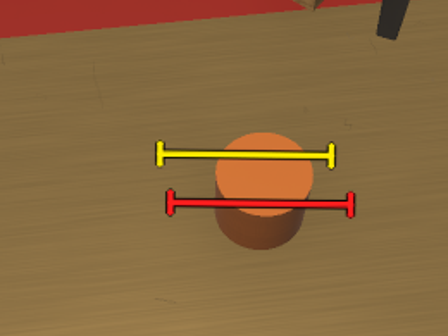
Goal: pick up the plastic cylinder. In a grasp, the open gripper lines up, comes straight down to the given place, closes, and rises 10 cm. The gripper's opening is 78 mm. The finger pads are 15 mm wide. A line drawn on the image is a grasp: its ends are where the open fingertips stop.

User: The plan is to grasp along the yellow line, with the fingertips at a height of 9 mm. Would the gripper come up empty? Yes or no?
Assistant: Yes
